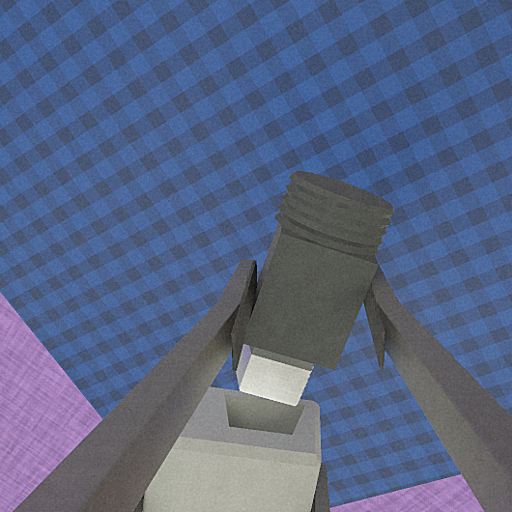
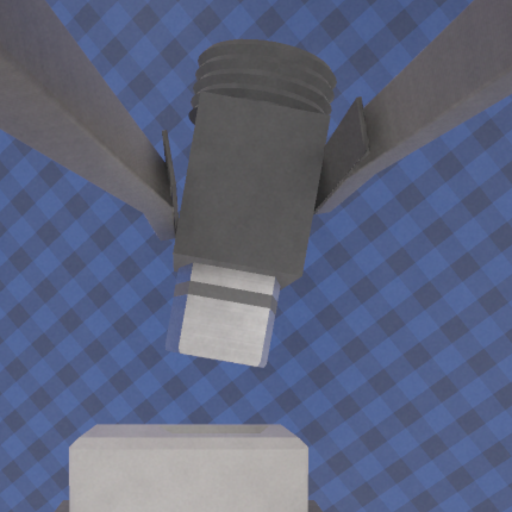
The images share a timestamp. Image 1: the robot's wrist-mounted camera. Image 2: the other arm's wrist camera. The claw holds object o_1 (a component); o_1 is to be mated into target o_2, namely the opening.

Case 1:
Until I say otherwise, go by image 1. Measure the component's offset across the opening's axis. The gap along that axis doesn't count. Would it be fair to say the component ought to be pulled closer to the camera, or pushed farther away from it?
pushed
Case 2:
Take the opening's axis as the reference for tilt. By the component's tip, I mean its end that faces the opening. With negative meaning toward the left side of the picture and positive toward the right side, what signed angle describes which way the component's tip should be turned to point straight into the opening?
+10°
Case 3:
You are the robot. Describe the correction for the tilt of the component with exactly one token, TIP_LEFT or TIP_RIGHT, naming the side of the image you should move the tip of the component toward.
TIP_RIGHT
